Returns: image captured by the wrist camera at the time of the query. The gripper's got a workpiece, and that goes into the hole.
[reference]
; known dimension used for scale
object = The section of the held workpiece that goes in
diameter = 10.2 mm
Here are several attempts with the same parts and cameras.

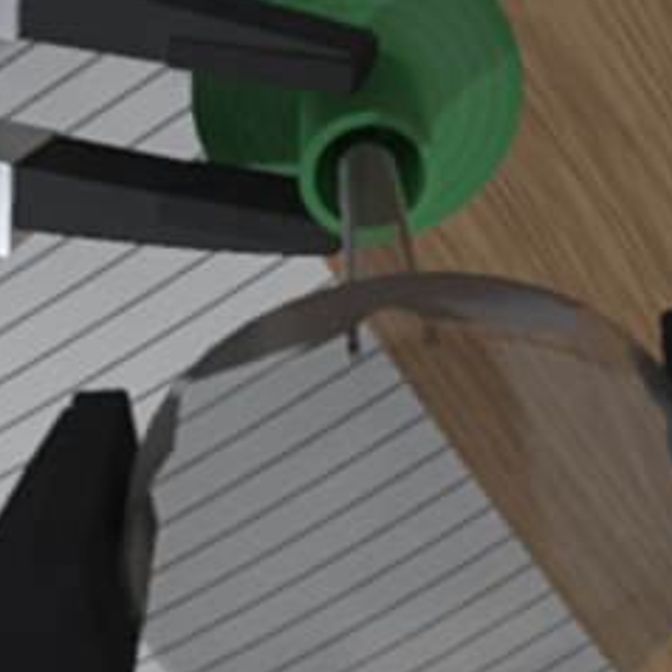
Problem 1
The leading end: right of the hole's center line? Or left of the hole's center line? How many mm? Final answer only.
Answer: left, 0.2 mm
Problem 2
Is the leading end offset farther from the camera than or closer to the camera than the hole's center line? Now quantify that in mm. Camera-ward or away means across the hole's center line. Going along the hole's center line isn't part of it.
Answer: closer, 3.3 mm
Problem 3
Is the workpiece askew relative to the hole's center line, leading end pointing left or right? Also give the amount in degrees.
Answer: 0°
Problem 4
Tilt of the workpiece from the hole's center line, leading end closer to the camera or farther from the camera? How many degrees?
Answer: closer, 3°

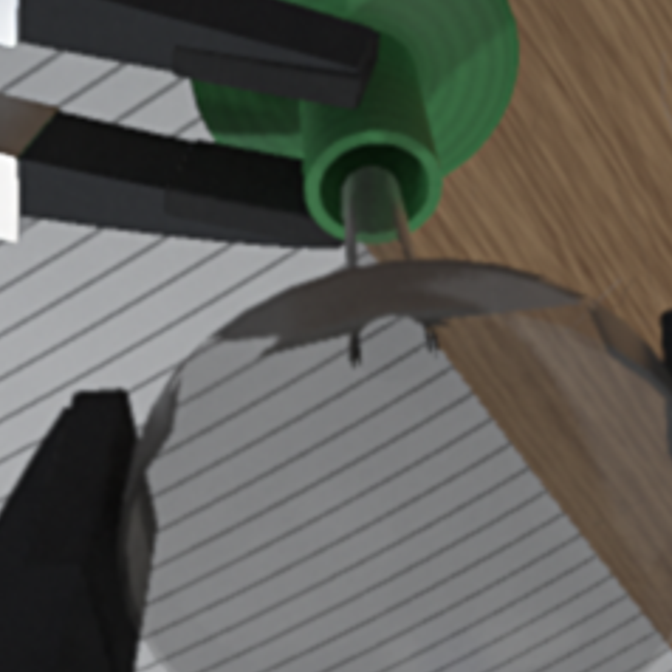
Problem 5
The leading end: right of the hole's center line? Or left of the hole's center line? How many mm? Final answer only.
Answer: left, 0.6 mm
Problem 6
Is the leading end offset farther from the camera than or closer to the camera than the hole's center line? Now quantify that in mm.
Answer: closer, 4.8 mm
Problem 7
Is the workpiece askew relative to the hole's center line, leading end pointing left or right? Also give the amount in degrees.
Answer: 0°
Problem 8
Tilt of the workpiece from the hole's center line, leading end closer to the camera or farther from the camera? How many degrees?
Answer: farther, 11°

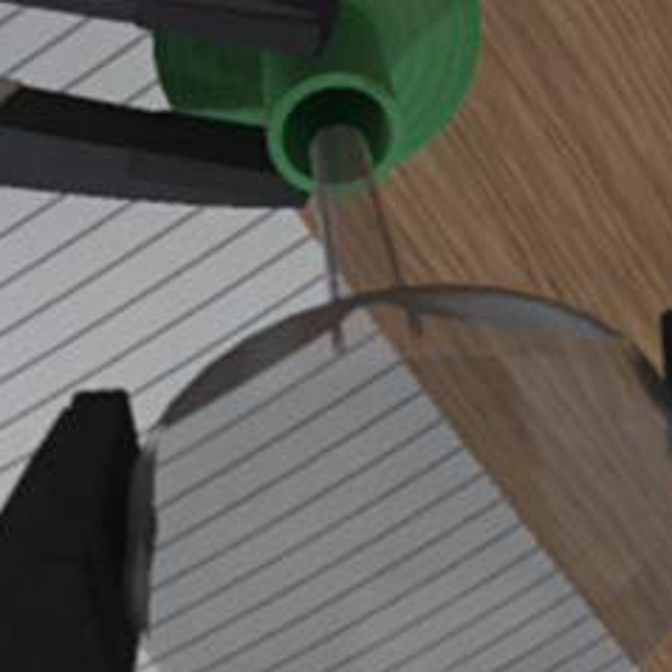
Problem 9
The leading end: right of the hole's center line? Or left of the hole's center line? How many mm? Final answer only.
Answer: left, 0.1 mm
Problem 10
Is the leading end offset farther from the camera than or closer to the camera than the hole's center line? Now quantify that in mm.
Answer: closer, 2.8 mm
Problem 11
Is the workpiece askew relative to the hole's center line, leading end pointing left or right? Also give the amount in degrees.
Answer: 0°
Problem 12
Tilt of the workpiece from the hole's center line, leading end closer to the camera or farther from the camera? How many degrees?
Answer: 0°

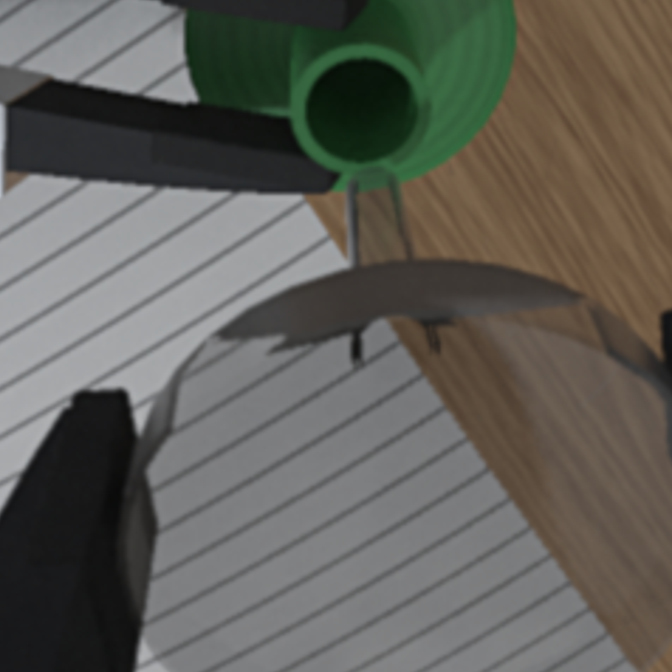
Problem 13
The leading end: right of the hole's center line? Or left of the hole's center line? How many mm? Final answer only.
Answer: right, 0.1 mm
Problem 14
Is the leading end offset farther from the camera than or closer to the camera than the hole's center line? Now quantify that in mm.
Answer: farther, 10.4 mm
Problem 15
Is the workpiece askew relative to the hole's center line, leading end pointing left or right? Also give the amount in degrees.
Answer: 0°
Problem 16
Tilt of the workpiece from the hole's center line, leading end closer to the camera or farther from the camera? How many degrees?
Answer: 0°

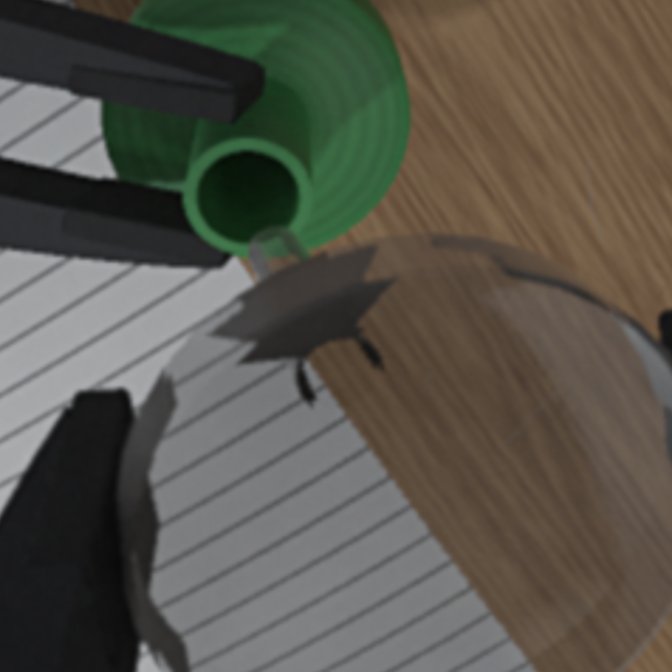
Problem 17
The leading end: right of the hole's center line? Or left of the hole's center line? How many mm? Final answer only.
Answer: right, 4.8 mm
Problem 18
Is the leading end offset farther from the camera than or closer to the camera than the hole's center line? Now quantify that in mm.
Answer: closer, 1.0 mm
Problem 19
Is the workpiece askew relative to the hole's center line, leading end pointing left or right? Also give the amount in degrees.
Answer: left, 9°
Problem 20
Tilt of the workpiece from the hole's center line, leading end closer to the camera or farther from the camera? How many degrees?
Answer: farther, 8°

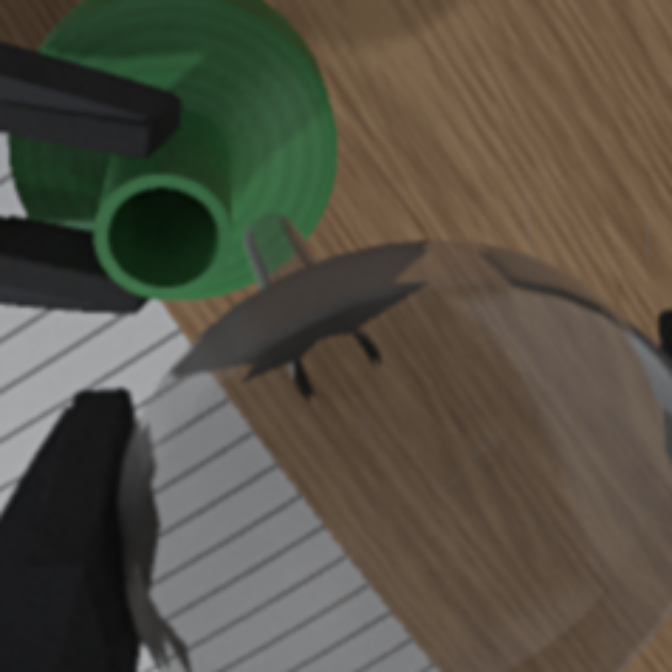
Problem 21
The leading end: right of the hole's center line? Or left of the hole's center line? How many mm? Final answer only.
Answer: right, 15.9 mm
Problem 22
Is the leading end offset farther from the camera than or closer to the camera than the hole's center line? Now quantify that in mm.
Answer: closer, 3.0 mm
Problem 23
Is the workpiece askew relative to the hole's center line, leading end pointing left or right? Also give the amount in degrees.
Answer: left, 7°
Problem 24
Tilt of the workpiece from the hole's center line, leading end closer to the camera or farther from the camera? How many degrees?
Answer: farther, 4°

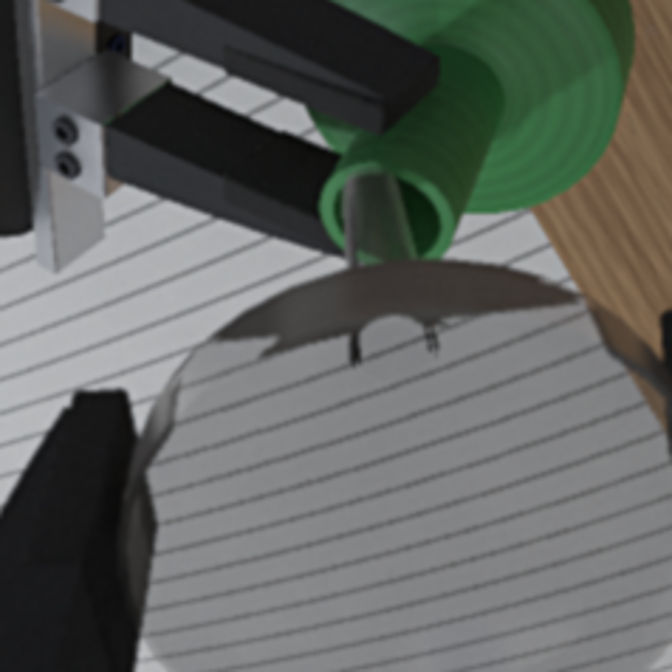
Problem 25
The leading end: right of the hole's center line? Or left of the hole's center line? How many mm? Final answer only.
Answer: left, 3.9 mm
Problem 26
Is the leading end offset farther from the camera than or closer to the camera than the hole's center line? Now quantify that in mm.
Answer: closer, 6.3 mm
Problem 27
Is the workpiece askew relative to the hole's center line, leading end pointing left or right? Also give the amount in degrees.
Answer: left, 13°
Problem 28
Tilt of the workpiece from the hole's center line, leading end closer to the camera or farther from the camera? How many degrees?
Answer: farther, 22°

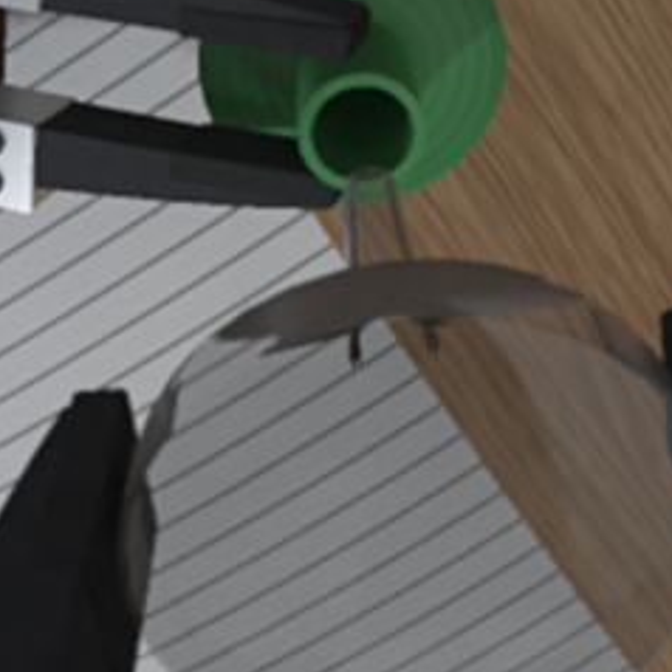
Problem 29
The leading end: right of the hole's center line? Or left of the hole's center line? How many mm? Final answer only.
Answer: 0.0 mm
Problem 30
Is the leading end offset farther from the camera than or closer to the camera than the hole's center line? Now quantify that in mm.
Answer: 0.0 mm
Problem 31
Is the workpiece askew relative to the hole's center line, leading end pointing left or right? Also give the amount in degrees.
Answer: 0°
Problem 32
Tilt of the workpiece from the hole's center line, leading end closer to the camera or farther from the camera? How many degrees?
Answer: 0°
